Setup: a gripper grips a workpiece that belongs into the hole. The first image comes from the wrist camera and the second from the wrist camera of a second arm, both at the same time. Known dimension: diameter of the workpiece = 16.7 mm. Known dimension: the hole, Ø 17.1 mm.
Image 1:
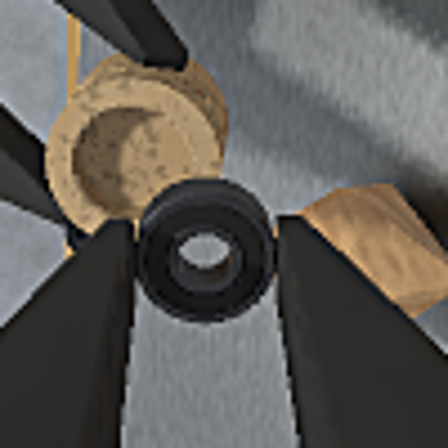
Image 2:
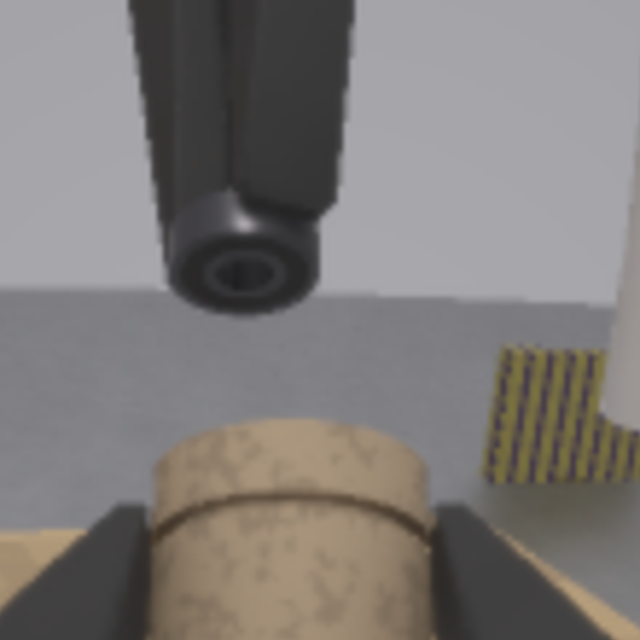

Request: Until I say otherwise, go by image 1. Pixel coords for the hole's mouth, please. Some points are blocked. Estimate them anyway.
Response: [132, 164]
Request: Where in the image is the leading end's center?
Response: [204, 242]
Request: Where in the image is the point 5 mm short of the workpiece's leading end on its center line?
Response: [205, 258]
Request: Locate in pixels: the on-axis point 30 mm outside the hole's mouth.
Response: [101, 241]
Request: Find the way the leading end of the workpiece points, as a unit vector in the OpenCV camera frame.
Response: [-0.02, -0.36, 0.93]
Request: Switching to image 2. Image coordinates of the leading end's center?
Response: [244, 274]
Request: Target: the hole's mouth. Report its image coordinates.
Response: [290, 478]
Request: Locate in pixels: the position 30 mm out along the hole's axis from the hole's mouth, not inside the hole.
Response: [290, 212]
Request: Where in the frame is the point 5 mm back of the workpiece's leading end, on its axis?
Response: [244, 238]
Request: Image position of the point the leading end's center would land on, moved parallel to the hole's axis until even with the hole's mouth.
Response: [241, 523]
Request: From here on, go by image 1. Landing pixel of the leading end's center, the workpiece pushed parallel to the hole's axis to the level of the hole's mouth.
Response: [218, 166]
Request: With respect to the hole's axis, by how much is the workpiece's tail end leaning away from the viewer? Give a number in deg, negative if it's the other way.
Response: -1
